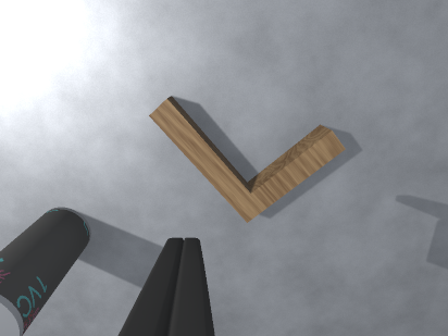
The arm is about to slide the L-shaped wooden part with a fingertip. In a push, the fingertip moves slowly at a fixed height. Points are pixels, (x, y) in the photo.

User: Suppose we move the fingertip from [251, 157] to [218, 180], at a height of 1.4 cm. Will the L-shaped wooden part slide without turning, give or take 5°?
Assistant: Yes.
